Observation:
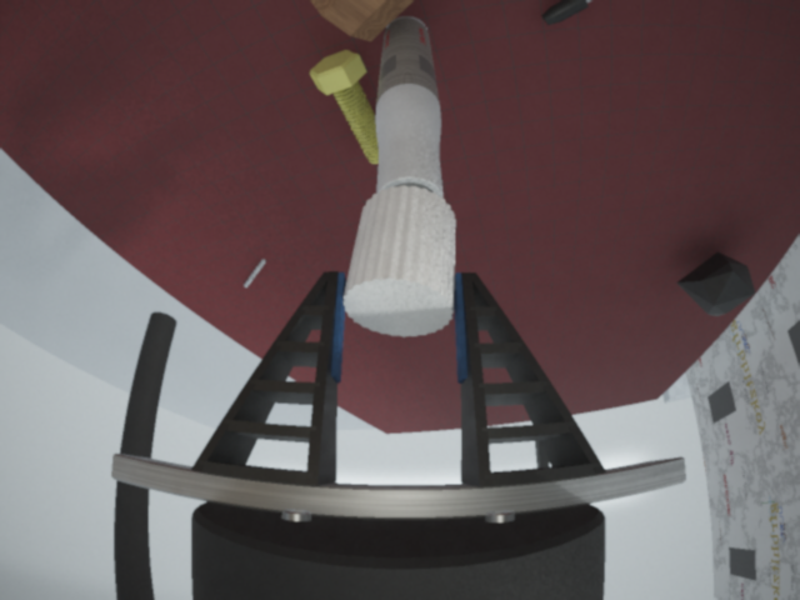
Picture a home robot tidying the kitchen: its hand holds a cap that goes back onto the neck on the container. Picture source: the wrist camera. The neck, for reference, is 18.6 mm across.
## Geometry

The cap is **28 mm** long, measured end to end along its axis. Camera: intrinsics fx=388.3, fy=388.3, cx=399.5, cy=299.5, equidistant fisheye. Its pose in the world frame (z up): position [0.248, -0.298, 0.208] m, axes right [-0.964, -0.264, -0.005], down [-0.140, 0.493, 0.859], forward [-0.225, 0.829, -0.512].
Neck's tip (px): (409, 203)
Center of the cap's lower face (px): (408, 220)
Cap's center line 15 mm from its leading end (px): (403, 265)
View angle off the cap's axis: 46.1 deg
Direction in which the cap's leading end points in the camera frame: [0.10, -0.84, 0.53]
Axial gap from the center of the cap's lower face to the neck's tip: 7 mm
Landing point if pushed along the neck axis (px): (408, 203)

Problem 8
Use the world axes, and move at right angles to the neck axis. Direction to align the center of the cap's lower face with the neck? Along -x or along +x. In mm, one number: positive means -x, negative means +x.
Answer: 0

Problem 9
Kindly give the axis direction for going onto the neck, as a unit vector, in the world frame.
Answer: [0.00, 0.00, -1.00]

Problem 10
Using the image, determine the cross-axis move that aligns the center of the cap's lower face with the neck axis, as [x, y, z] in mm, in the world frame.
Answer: [-0.5, -0.1, 0.0]

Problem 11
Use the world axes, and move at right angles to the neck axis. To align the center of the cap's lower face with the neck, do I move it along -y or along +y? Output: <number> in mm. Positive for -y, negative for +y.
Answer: 0

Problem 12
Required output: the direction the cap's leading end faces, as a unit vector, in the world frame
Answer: [-0.10, 0.00, -1.00]
